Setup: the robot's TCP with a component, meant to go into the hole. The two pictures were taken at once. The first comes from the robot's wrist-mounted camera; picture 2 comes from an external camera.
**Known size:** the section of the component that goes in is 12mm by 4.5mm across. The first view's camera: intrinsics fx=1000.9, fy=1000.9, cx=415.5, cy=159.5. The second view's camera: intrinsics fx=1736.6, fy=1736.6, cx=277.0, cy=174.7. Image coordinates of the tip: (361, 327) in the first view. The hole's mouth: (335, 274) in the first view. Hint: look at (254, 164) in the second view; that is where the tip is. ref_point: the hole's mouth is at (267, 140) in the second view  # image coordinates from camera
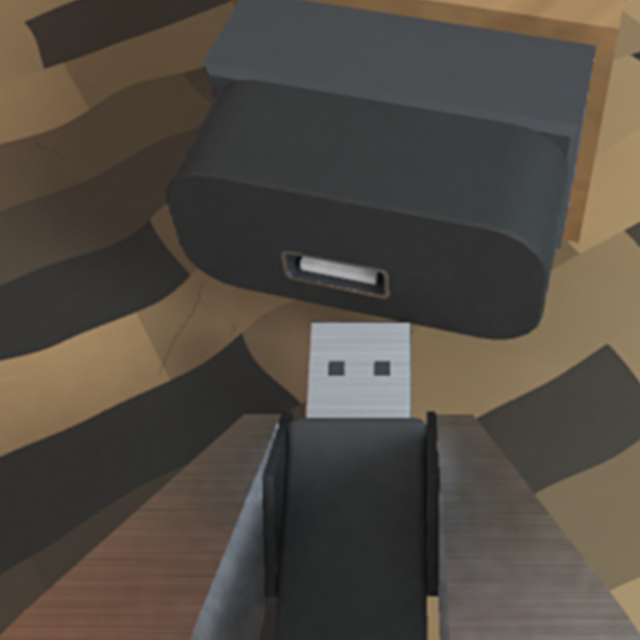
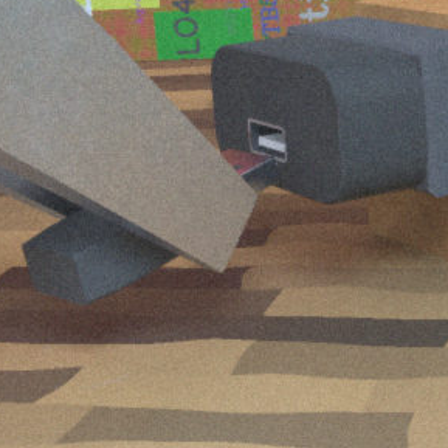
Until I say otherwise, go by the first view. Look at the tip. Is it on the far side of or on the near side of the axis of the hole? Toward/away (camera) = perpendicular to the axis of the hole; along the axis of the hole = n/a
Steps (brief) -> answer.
The first view: tip at (361, 327), hole at (335, 274)
The second view: tip at (254, 164), hole at (267, 140)
Let g be the gap along the axis, d the offset away from the first view's camera, and s the offset to the right in the first view
s ≈ 5.1 mm
In the first view it looks 4.9 mm out along the axis: 0.85 g + 0.53 d - 0.01 s = 4.9
In the second view it looks 3.6 mm across the axis (down is positive): 0.9 d + 0.44 s = 3.6
Solving: g = 4.9 mm, d = 1.5 mm
Answer: far side
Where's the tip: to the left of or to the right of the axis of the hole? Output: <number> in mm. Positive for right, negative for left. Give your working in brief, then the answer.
Tip at (361, 327), hole at (335, 274)
Gap along the axis ≈ 5.0 mm
Pushed straight in, it lands at (372, 294)
Its miss has a component of 41.6 px right
Scale that way ≈ 8.13 px/mm
Offset = 41.6 / 8.13 = 5.1 mm
Answer: 5.1
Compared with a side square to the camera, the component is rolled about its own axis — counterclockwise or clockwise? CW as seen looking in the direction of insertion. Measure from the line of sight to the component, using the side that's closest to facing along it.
counterclockwise
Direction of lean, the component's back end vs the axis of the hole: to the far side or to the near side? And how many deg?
9° to the far side
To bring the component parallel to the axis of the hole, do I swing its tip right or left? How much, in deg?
16° right
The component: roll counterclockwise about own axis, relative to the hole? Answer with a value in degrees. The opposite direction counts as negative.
-2
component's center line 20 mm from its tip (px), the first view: (356, 500)
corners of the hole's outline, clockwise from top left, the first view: (284, 252), (384, 272), (385, 296), (289, 276)
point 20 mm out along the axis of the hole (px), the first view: (282, 420)
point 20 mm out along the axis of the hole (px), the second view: (159, 159)
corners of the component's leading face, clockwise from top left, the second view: (228, 148), (275, 155), (281, 181), (234, 172)
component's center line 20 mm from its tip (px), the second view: (164, 213)
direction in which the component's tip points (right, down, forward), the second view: [0.71, -0.40, 0.58]
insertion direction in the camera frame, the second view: [0.88, -0.17, 0.44]
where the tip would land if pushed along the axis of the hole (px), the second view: (281, 159)
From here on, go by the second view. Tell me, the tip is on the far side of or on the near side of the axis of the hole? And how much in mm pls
3.9 mm to the near side
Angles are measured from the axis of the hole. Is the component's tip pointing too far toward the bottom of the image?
No
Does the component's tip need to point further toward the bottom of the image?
Yes
